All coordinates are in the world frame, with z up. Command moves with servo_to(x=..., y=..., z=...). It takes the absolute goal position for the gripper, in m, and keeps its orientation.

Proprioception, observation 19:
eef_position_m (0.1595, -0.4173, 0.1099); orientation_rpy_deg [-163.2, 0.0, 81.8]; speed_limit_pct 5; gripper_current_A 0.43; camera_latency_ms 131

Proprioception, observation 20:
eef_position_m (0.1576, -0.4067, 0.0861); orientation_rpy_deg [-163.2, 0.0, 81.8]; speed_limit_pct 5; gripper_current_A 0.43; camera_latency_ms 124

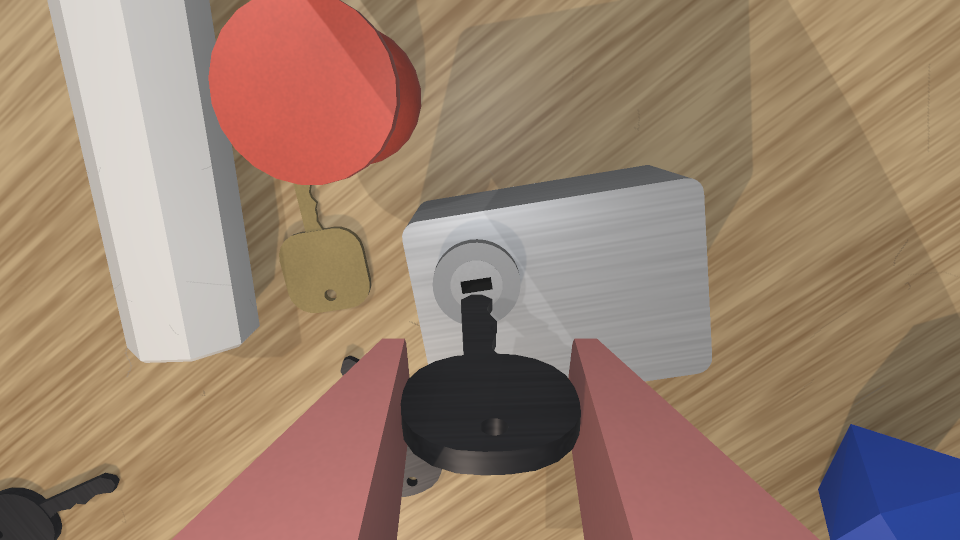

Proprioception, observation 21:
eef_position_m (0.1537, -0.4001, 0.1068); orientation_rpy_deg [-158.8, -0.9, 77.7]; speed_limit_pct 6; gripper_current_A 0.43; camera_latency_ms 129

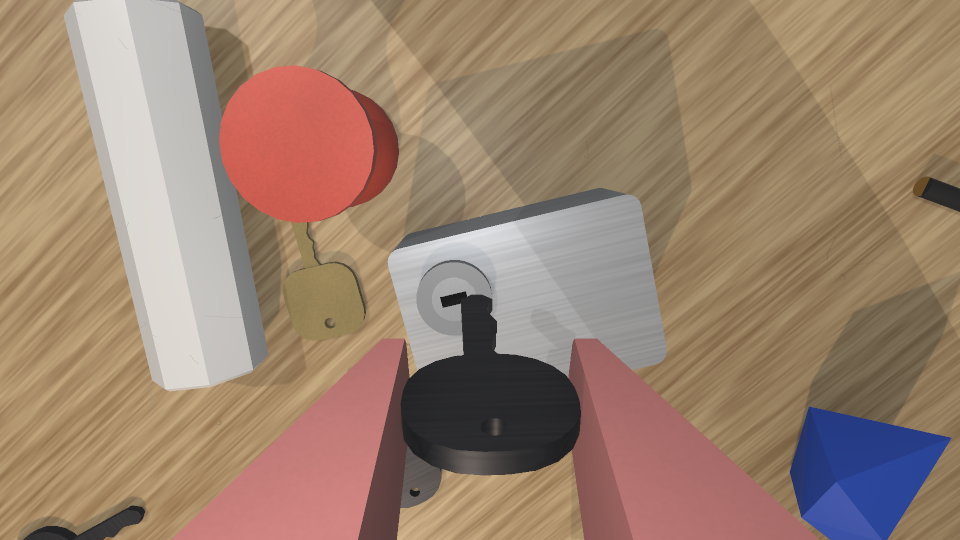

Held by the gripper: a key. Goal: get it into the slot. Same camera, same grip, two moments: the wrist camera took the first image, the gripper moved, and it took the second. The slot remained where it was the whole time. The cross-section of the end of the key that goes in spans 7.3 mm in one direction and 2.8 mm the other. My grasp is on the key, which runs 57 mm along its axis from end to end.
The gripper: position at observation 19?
(0.1595, -0.4173, 0.1099)
